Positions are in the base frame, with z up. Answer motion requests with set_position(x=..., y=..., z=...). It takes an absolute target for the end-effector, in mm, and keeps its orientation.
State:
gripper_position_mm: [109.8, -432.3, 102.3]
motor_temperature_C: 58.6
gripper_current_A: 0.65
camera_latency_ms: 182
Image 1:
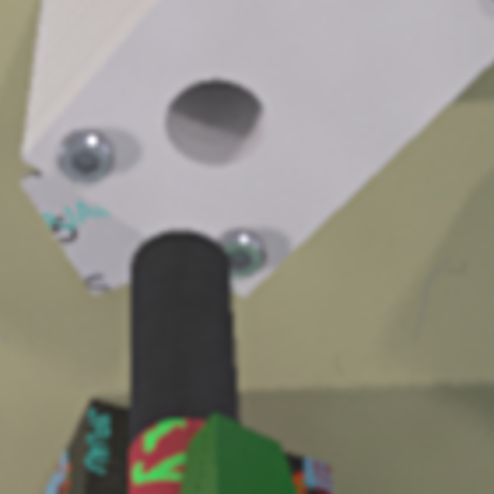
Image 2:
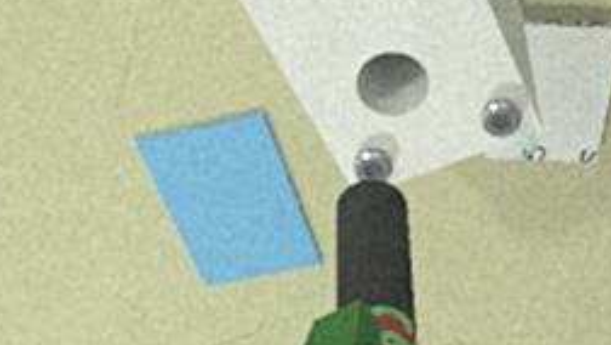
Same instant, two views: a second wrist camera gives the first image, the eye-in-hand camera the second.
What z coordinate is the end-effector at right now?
102.3 mm
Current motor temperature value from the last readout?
58.6 C
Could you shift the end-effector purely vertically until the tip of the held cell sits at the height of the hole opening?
set_position(x=109.8, y=-432.3, z=73.7)
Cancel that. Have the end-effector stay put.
set_position(x=109.8, y=-432.3, z=102.3)
